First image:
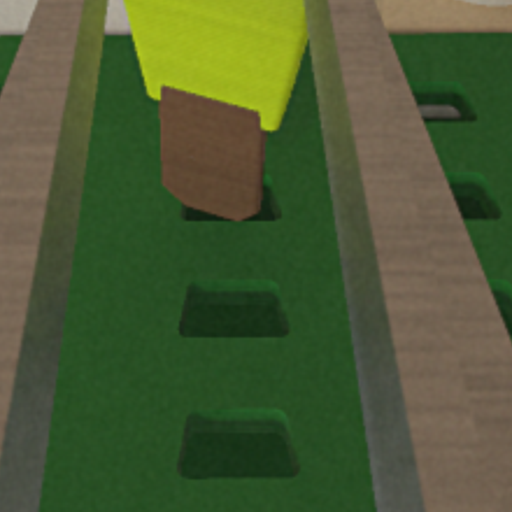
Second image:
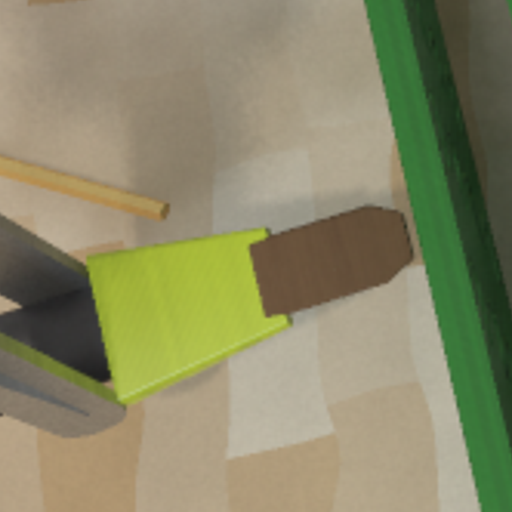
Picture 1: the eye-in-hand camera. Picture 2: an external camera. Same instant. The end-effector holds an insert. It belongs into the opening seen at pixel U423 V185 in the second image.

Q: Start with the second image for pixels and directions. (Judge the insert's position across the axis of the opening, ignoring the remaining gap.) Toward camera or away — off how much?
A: 9.6 mm away from the camera.
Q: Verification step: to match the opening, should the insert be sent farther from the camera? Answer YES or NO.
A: NO
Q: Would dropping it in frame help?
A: No
